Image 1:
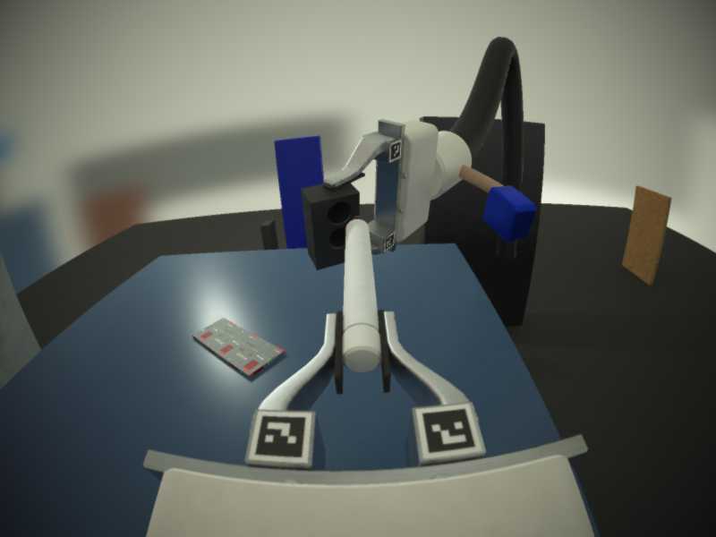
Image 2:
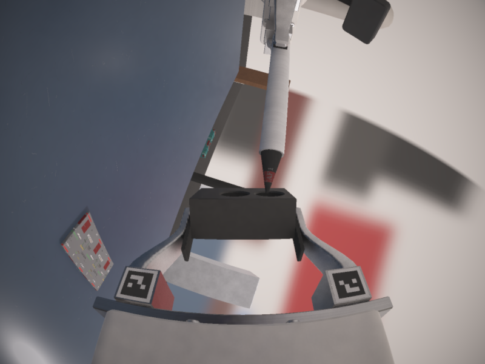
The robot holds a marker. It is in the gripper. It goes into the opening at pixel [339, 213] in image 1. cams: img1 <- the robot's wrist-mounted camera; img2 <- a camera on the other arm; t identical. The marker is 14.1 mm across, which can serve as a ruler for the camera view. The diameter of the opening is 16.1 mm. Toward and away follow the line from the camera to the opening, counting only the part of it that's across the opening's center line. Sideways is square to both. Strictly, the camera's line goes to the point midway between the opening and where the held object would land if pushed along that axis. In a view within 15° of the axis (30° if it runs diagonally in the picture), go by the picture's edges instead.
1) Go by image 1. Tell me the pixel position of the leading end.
(356, 215)
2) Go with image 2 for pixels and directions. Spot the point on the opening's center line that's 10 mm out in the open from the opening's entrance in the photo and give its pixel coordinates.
(269, 176)
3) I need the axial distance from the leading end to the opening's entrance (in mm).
2 mm
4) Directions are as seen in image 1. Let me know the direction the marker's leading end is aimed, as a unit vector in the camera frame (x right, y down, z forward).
[-0.02, -0.54, 0.84]
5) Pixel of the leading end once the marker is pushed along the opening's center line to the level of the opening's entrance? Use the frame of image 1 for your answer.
(355, 213)
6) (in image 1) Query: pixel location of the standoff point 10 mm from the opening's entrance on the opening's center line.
(345, 221)
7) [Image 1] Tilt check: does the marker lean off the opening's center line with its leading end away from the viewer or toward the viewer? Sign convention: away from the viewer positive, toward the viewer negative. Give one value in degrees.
+20
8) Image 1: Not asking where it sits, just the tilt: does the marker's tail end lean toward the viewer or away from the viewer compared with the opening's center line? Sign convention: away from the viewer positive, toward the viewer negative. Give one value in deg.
-20
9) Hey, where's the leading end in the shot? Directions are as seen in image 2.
(266, 193)
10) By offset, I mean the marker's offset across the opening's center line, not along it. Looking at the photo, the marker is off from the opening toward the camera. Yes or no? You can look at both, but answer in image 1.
No
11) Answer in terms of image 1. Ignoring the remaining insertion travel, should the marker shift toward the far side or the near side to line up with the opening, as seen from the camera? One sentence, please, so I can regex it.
It should shift toward the near side.
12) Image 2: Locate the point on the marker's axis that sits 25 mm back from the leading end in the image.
(271, 149)
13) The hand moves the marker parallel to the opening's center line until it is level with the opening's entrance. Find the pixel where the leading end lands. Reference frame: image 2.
(266, 197)
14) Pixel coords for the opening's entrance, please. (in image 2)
(269, 193)
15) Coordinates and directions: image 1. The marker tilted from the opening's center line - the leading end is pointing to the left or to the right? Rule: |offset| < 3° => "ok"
right
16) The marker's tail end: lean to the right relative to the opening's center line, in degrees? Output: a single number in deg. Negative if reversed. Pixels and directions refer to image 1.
-15
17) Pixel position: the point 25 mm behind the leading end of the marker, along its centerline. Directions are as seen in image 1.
(357, 231)
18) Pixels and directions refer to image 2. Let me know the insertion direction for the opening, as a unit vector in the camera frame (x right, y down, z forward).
[0.00, 0.99, 0.14]
